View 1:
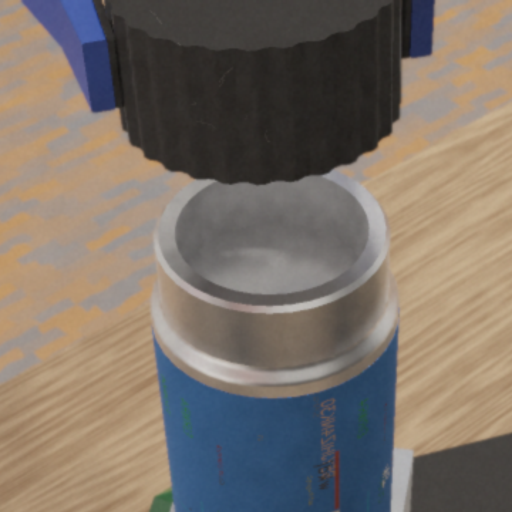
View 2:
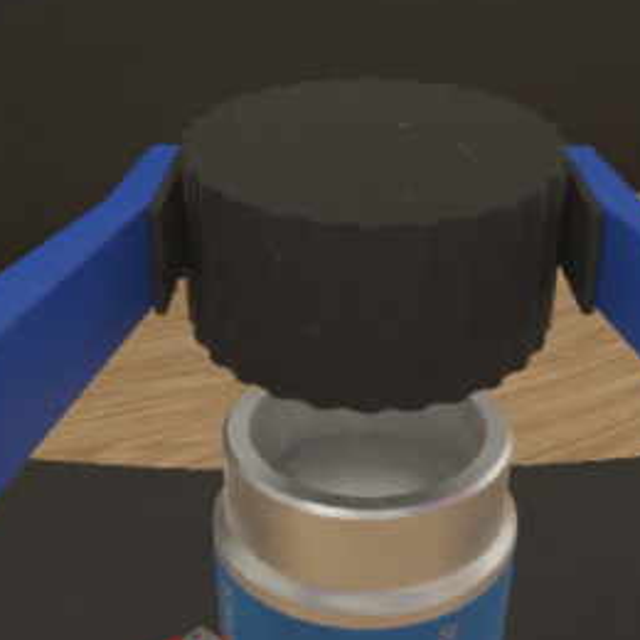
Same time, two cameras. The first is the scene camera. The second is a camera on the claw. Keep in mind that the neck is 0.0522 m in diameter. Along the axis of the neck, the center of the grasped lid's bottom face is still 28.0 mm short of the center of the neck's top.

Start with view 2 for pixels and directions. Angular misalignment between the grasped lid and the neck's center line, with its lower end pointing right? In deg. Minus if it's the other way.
0
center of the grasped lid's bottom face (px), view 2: [370, 304]
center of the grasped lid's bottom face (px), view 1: [261, 106]
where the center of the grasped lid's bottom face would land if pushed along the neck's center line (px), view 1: [265, 210]
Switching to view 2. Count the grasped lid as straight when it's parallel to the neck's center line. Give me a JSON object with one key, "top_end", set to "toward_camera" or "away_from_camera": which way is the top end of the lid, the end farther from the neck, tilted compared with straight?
{"top_end": "toward_camera"}
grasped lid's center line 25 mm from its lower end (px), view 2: [373, 163]
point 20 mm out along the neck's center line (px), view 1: [269, 155]
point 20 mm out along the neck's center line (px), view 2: [370, 329]
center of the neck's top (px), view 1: [272, 228]
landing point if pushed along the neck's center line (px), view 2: [367, 444]
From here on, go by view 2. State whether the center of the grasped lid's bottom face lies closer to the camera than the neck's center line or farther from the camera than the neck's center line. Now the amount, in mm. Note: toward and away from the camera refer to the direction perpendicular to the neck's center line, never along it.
closer, 6.3 mm
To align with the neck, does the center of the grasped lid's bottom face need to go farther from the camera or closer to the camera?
farther
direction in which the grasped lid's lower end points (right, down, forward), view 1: [0.02, 0.75, 0.67]
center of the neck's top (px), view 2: [367, 425]
